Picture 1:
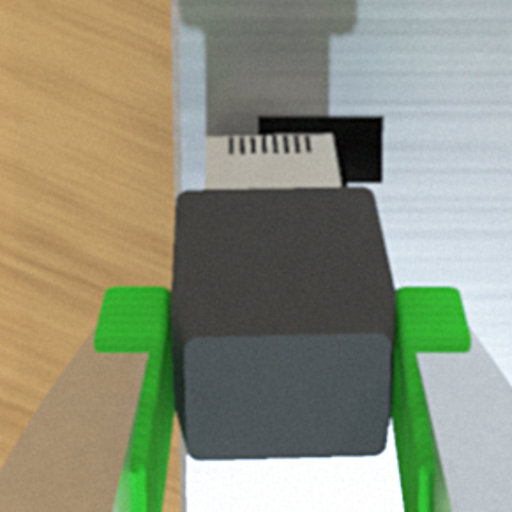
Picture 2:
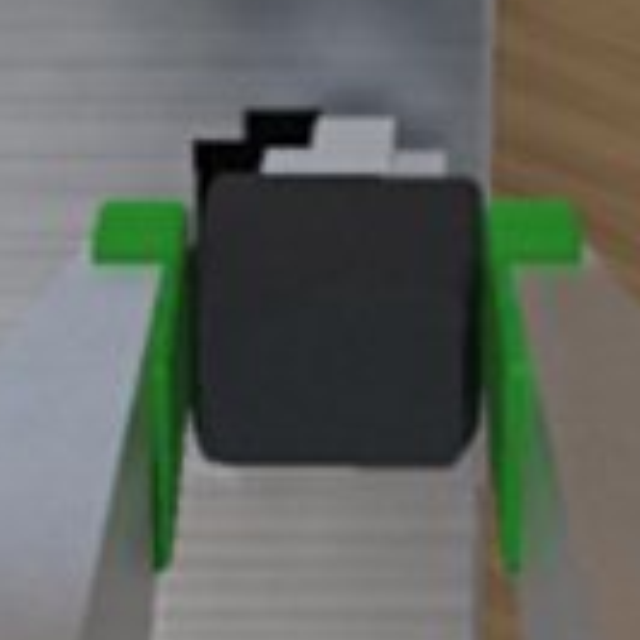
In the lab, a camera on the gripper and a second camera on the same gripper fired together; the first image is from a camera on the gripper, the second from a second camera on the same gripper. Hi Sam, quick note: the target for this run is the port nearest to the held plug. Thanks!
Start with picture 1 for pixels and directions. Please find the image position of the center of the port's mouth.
[320, 149]

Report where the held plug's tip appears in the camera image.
[268, 166]

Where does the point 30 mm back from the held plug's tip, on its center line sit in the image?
[283, 350]

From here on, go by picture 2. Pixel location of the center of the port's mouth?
[282, 187]

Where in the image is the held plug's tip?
[356, 197]

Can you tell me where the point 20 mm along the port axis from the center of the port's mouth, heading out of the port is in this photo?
[277, 304]

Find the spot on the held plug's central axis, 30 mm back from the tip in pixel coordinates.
[335, 343]

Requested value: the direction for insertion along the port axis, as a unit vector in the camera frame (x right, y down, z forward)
[0.00, -0.39, 0.92]

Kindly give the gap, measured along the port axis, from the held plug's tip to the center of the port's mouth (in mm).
3 mm

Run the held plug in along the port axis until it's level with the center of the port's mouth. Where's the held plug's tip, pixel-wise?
[355, 180]

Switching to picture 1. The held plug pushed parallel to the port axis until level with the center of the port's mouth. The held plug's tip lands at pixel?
[269, 154]

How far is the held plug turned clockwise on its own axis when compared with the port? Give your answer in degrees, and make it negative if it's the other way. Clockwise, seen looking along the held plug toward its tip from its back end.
0

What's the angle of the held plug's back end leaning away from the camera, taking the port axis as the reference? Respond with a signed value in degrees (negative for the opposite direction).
+5

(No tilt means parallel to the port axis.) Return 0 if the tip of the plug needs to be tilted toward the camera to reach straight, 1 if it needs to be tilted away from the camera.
1

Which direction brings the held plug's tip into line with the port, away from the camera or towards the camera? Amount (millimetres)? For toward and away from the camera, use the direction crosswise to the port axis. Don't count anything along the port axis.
0 mm
